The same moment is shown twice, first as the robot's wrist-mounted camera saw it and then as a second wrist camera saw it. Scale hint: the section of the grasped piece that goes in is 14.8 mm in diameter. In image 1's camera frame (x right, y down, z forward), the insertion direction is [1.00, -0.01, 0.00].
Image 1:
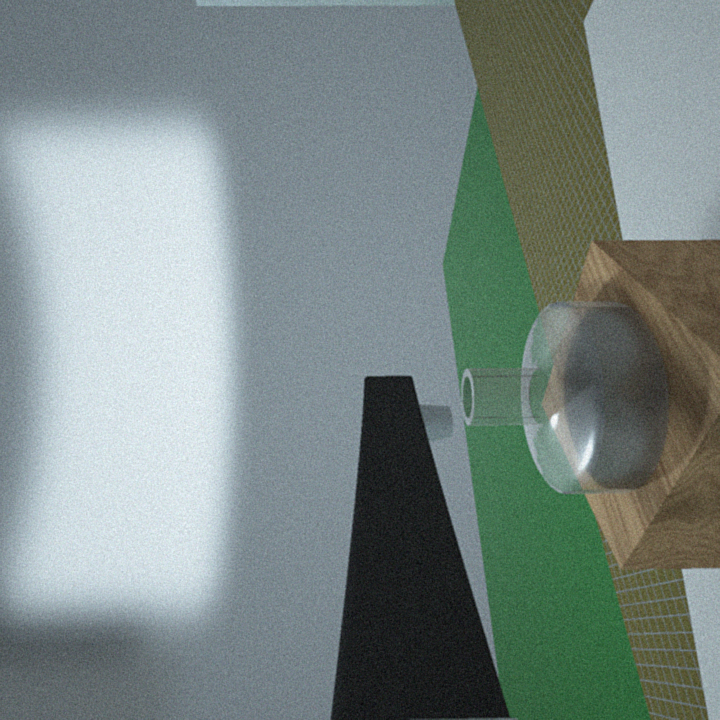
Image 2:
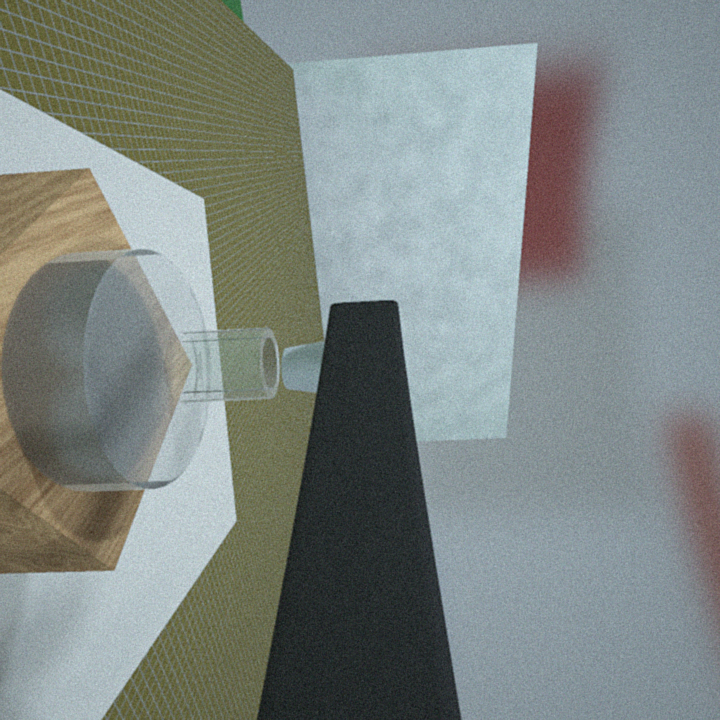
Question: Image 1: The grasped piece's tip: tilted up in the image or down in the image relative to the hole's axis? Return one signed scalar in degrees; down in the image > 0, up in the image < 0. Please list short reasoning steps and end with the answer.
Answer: Tip at [449, 421]
10 mm back along its center line: [422, 423]
If it were straight, that would be at [422, 421]
The difference has a component of 1.5 px down in the image
At about 2.78 px/mm, that's 1.5 / 2.78 = 0.5 mm
Its tail end leans asin(0.5 / 10) = 3° that way, so its tip points up in the image
=> -3

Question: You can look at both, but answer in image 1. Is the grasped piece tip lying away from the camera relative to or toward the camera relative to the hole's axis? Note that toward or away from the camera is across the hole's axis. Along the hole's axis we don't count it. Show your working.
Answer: Image 1: tip at [449, 421], hole at [467, 396]
Image 2: tip at [287, 368], hole at [270, 363]
Let g be the gap along the axis, d the offset away from image 1's camera, and s the offset downward in image 1
s ≈ 8.9 mm
In image 1 it looks 6.5 mm out along the axis: 0.98 g + 0.22 d - 0.01 s = 6.5
In image 2 it looks 1.7 mm across the axis (down is positive): -1.0 d - 0.02 s = 1.7
Solving: g = 7.1 mm, d = -1.9 mm
=> toward

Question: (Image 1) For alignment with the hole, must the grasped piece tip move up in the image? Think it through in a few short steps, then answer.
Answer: Tip at [449, 421], hole at [467, 396]
Gap along the axis ≈ 7.2 mm
Pushed straight in, it lands at [469, 421]
Its miss has a component of 24.5 px down in the image
Scale that way ≈ 2.75 px/mm
Offset = 24.5 / 2.75 = 8.9 mm
=> yes

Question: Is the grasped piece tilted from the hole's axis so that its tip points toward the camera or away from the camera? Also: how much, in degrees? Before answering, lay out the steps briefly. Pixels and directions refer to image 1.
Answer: If it were straight, the grasped piece would be seen about 80° from end-on
It's seen about 79° from end-on
Its tail end leans 80 - 79 = 1° toward the camera, so its tip points away from the camera
=> away, 1°
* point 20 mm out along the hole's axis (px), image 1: [413, 397]
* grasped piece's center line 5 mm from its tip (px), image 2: [305, 368]
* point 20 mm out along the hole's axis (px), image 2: [337, 359]
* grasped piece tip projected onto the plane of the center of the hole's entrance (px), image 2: [261, 369]

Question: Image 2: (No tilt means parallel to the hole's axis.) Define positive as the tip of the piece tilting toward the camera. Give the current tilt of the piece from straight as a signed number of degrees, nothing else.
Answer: -3

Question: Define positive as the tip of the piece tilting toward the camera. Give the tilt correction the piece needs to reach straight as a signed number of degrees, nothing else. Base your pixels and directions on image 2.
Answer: 3

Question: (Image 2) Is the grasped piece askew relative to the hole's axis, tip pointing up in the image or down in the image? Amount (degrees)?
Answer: up, 1°
